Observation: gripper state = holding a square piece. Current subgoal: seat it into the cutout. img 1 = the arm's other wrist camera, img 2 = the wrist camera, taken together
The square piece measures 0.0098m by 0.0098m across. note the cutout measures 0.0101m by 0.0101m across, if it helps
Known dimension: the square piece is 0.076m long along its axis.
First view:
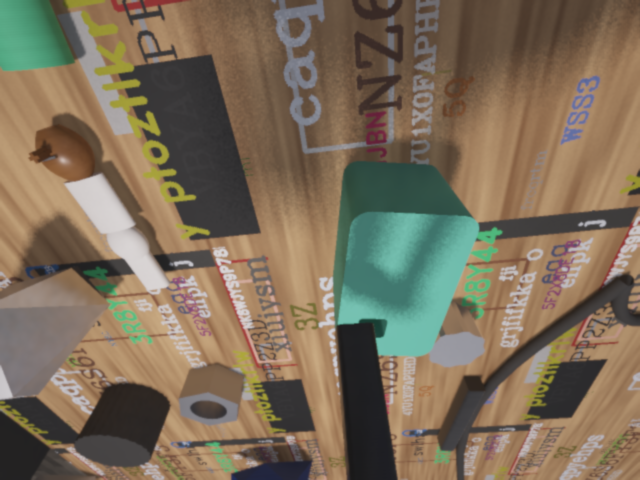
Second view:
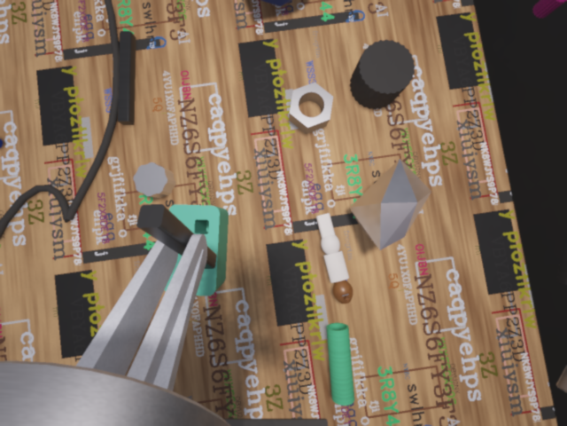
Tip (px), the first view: [353, 329]
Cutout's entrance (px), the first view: [371, 328]
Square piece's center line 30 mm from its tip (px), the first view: [370, 469]
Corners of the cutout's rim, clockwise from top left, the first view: [359, 318], [388, 319], [383, 338], [355, 337]
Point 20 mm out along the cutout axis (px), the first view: [380, 383]
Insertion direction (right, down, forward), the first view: [0.01, -0.56, 0.83]
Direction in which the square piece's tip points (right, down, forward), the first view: [-0.05, -0.81, 0.58]
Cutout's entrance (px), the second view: [201, 226]
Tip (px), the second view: [208, 260]
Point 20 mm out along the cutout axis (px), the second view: [192, 227]
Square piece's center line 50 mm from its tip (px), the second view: [176, 236]
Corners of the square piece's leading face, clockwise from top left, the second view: [201, 253], [216, 253], [215, 268], [199, 268]
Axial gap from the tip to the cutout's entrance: 17.6 mm
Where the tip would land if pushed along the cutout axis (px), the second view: [214, 257]
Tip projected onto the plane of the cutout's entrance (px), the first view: [348, 283]
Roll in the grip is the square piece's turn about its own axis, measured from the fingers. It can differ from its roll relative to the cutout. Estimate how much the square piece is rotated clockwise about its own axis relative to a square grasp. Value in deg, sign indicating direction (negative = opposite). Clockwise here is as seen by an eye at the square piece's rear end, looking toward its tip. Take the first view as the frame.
1
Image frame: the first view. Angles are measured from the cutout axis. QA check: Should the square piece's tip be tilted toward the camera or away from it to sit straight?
The tip should be tilted 21° away from the camera.
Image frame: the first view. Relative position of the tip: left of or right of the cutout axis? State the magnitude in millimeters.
Left, 5.5 mm
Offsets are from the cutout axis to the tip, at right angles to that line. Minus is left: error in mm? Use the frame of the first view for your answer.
-5.5 mm
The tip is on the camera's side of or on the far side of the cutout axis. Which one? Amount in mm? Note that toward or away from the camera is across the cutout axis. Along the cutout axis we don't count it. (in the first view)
Camera's side, 22.4 mm
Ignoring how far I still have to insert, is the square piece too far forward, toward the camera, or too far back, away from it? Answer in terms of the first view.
It's too far forward.
